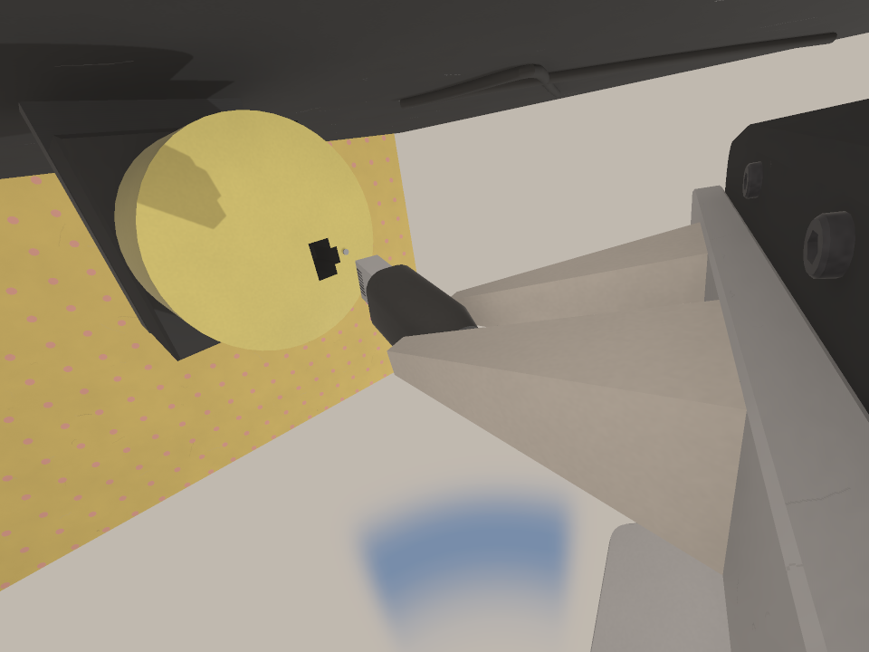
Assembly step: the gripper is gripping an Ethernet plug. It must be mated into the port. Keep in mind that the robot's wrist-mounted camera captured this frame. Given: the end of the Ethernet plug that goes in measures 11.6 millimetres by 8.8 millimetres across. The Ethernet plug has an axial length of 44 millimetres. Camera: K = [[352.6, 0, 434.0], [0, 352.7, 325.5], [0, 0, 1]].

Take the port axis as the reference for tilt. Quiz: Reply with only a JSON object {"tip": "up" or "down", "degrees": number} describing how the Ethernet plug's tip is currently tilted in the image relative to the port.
{"tip": "up", "degrees": 16}
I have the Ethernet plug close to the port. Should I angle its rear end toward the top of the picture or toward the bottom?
Top
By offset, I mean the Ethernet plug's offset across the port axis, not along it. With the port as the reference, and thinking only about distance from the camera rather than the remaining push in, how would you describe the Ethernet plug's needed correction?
Closer to the camera
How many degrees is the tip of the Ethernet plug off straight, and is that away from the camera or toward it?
11°, away from the camera
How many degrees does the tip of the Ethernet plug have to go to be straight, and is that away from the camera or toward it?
11°, toward the camera
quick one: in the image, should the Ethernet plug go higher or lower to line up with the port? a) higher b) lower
a
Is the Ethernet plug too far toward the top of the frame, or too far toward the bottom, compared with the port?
Too far toward the bottom
